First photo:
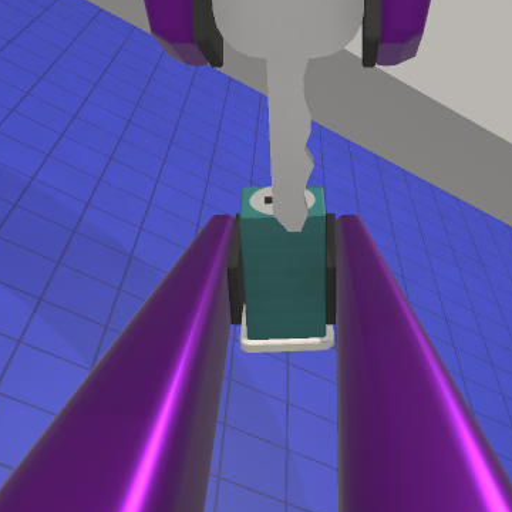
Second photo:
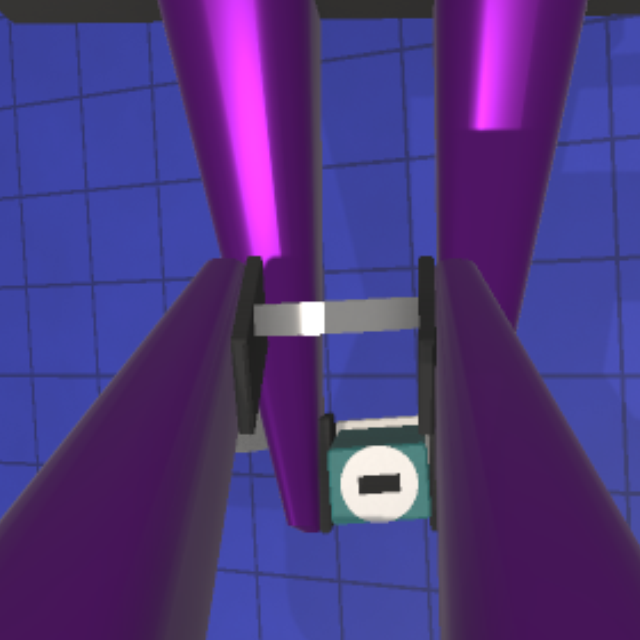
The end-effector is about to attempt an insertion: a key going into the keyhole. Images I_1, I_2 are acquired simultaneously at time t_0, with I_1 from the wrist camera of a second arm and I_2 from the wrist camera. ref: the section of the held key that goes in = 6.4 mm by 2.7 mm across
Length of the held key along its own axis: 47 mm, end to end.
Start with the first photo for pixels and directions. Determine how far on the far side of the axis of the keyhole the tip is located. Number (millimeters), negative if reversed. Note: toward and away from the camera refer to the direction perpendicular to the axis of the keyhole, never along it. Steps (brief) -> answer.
Tip at (294, 227), keyhole at (282, 199)
Gap along the axis ≈ 9.9 mm
Pushed straight in, it lands at (296, 281)
Its miss has a component of 81.0 px nearer to the camera
Scale that way ≈ 2.89 px/mm
Offset = 81.0 / 2.89 = 28.0 mm
So: -28.0

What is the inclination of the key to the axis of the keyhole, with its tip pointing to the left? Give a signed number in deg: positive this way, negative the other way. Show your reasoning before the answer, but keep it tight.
Tip at (294, 227)
30 mm back along its center line: (289, 34)
If it were straight, that would be at (289, 34)
The difference has a component of 0.0 px to the right
At about 7.41 px/mm, that's 0.0 / 7.41 = 0.0 mm
Its back end leans asin(0.0 / 30) = 0° that way
So: 0

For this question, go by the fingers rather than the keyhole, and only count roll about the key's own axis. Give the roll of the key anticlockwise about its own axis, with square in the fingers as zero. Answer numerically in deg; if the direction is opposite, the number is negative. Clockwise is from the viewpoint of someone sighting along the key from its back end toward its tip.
+3

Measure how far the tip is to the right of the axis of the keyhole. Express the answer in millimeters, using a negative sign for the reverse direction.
+1.9
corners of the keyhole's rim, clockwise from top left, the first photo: (264, 196), (299, 195), (300, 203), (264, 204)
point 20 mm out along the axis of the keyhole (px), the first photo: (279, 100)
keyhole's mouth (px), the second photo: (379, 484)
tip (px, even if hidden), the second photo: (351, 310)
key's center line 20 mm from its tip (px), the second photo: (345, 313)
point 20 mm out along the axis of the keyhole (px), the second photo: (375, 504)
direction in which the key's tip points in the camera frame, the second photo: [0.00, -0.02, 1.00]
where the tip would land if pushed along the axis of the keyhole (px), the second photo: (354, 309)

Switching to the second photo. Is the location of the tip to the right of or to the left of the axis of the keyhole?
left

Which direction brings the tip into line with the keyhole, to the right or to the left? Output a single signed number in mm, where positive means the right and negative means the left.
+3.9

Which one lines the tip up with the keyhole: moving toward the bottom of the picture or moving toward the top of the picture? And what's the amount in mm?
down, 27.8 mm
